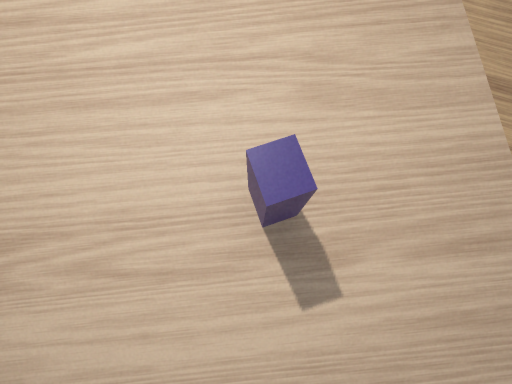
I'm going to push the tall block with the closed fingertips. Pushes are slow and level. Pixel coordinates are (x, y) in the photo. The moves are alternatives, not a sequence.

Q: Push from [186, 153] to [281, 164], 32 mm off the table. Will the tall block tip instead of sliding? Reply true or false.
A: false

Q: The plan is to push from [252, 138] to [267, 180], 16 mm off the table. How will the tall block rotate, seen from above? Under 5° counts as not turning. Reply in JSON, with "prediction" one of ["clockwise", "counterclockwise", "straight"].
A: {"prediction": "straight"}

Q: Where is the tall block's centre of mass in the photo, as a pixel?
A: [275, 188]
